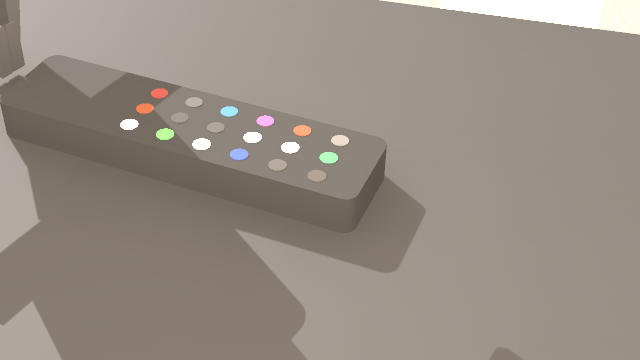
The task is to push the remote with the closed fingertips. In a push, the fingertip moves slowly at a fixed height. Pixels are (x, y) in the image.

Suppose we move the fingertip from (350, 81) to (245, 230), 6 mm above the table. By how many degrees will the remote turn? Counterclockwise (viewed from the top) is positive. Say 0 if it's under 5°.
-41
